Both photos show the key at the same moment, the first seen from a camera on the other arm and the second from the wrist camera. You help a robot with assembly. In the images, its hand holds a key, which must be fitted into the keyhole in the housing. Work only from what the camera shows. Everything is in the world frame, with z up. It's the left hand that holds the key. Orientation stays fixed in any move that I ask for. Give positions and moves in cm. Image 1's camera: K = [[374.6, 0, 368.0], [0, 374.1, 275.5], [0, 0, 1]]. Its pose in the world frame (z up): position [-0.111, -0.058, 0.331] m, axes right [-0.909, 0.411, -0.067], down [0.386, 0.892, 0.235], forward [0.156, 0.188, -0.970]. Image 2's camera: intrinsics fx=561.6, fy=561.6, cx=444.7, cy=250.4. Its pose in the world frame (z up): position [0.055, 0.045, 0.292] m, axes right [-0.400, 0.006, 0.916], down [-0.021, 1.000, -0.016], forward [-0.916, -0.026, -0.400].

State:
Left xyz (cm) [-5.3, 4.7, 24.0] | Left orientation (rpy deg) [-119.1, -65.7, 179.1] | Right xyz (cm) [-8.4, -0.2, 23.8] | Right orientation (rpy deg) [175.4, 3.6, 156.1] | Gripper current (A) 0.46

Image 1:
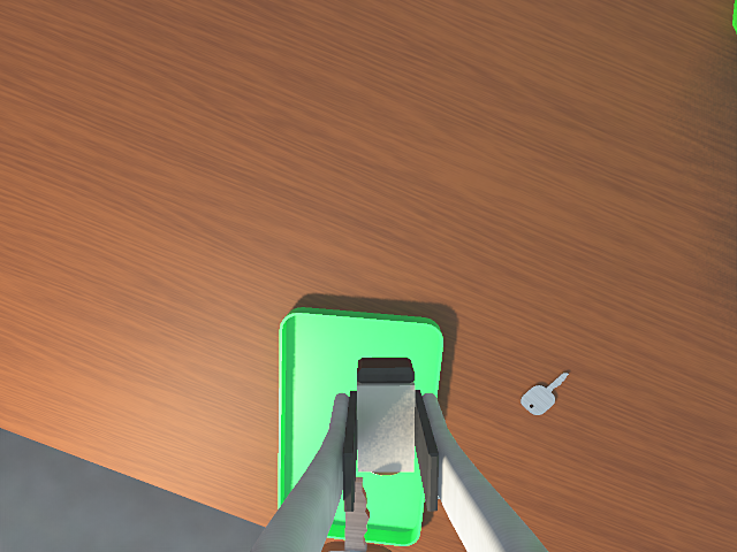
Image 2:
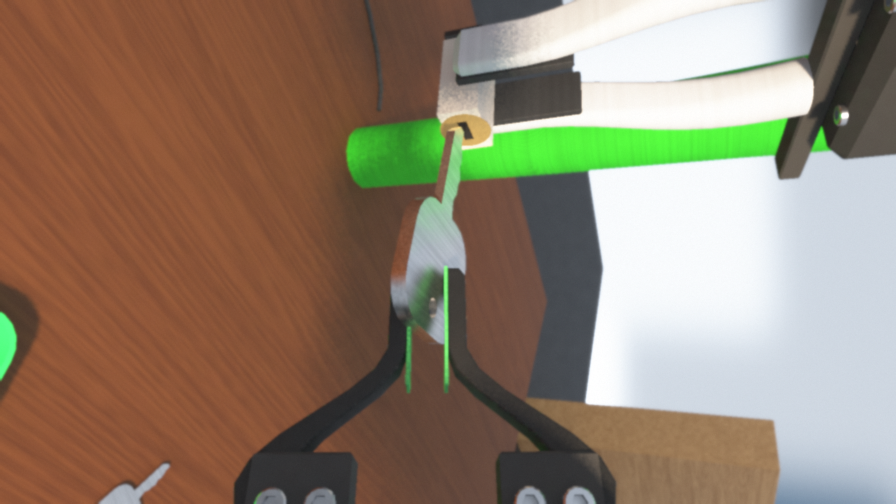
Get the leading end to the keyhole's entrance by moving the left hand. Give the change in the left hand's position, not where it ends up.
[-0.9, -0.2, -0.2]
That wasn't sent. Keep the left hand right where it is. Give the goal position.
[-5.3, 4.7, 24.0]
